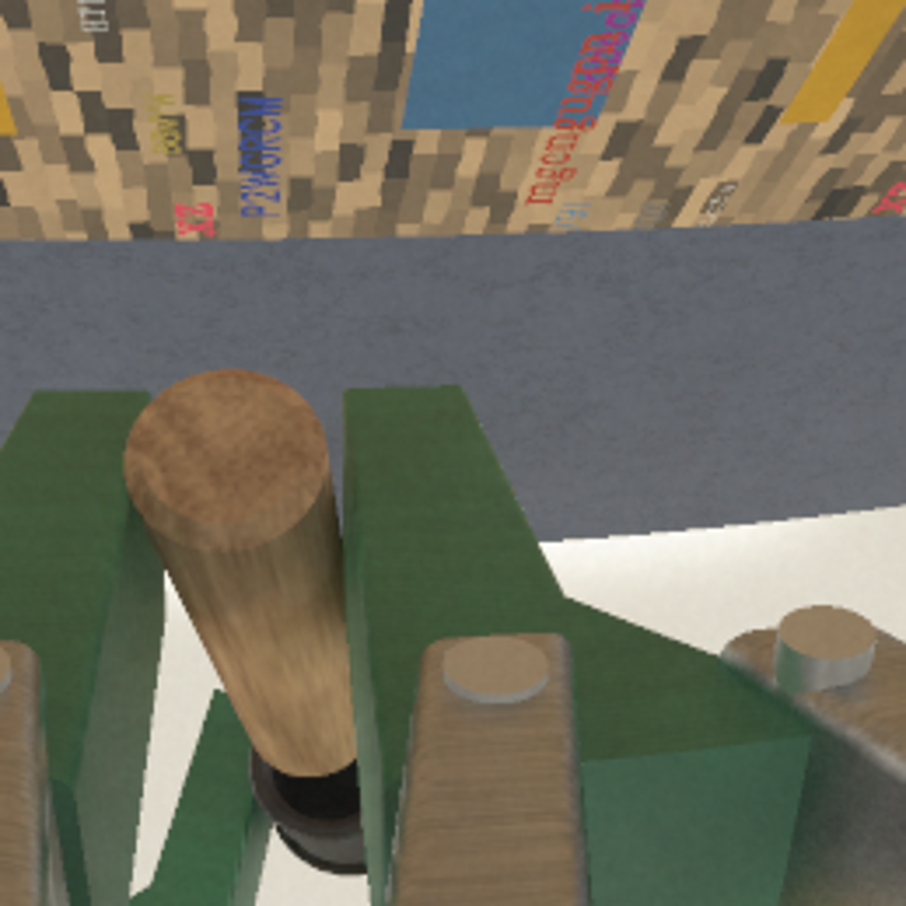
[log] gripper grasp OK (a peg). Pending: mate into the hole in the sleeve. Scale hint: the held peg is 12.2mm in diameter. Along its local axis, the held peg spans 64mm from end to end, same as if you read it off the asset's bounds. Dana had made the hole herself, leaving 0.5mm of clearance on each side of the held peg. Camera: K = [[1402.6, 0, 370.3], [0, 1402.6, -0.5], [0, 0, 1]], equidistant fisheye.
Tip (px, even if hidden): [310, 721]
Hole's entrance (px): [327, 764]
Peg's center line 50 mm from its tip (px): [250, 538]
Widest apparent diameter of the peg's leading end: 97 px
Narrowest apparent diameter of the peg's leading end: 90 px
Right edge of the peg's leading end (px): [359, 721]
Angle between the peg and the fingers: 52°
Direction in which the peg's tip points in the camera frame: [0.04, 0.69, 0.72]
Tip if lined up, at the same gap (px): [304, 726]
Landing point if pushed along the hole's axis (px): [332, 760]
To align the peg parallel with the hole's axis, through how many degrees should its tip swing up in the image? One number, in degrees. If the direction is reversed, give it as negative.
3
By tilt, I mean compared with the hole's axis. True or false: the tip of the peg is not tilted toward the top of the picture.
True
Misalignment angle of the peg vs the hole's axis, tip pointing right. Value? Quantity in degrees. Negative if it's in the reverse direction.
-1
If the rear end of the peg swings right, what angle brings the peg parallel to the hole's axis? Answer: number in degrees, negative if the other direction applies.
-1
